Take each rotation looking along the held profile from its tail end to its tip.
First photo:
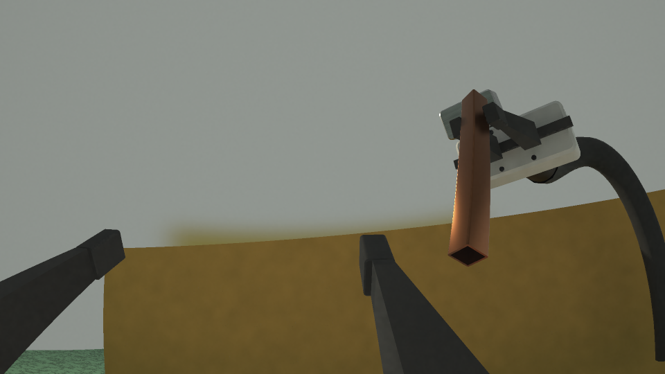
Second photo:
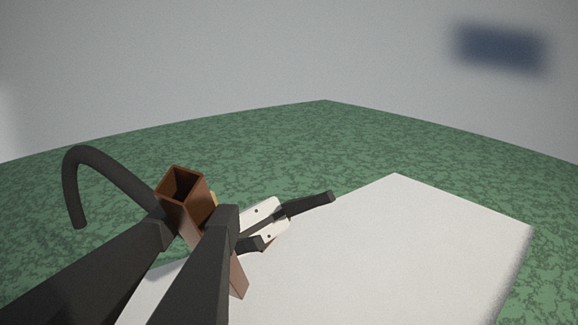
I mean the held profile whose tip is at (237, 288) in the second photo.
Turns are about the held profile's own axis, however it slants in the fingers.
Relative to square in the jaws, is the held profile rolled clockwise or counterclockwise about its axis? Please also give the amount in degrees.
20 degrees clockwise
